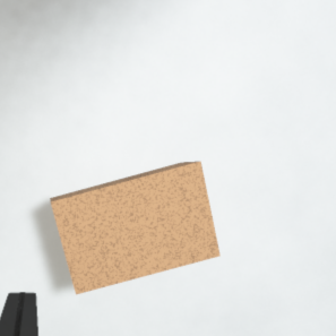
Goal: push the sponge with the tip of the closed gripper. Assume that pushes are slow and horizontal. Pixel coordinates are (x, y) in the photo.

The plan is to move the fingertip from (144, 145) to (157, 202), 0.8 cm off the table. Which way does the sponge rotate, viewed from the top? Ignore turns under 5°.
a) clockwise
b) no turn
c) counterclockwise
a

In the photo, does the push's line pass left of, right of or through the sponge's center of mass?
Right of it

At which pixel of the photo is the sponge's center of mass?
(130, 225)

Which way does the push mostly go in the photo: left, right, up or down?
down
